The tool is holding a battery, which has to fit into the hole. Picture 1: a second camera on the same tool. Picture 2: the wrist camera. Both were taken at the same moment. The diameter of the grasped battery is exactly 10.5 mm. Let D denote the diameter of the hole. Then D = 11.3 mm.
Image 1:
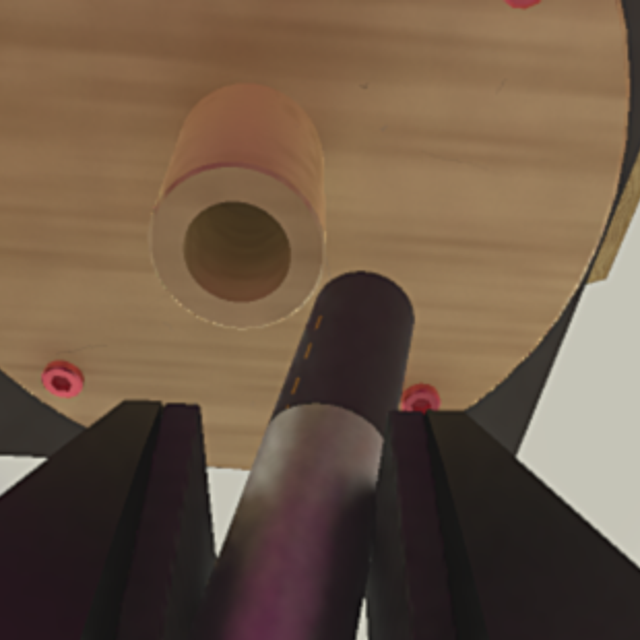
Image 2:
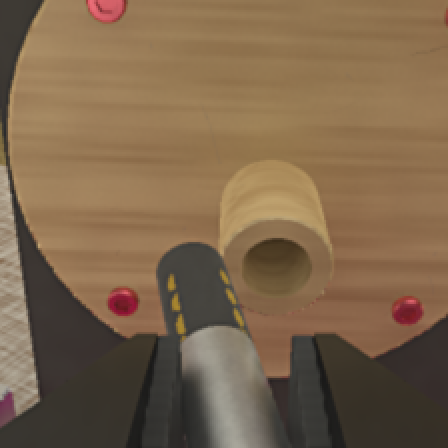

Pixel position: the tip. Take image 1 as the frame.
(363, 316)
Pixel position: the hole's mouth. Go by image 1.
(237, 254)
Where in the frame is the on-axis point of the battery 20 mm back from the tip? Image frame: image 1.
(328, 442)
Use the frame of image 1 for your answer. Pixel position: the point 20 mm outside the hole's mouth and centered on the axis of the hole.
(220, 370)
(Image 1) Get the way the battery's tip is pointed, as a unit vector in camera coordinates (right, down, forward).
[0.20, -0.70, 0.68]
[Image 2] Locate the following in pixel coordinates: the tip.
(190, 271)
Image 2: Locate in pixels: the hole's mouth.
(276, 269)
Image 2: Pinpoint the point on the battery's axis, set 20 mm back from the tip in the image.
(212, 352)
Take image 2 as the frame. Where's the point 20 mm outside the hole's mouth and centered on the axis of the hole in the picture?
(283, 345)
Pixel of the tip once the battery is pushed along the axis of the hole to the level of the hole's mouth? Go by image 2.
(192, 251)
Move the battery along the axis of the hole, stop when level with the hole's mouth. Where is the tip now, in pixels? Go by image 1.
(361, 286)
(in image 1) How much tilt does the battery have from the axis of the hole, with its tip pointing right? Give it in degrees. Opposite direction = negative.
11
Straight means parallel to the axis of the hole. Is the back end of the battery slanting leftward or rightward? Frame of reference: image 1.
It slants leftward.
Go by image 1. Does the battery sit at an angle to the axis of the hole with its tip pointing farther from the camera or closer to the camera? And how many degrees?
1° farther
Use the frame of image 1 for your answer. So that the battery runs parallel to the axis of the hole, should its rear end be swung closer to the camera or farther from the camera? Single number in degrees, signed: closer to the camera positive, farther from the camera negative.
-1
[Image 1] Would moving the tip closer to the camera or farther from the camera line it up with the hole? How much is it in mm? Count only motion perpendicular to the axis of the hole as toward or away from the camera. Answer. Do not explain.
3 mm closer
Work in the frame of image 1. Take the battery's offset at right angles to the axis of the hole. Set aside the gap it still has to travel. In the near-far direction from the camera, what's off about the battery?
It's too far from the camera.
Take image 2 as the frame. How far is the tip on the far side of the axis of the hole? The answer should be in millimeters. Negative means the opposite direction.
-3
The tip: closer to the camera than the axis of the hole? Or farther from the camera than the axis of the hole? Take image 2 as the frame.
closer
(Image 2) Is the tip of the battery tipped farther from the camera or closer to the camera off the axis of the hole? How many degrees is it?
1° closer
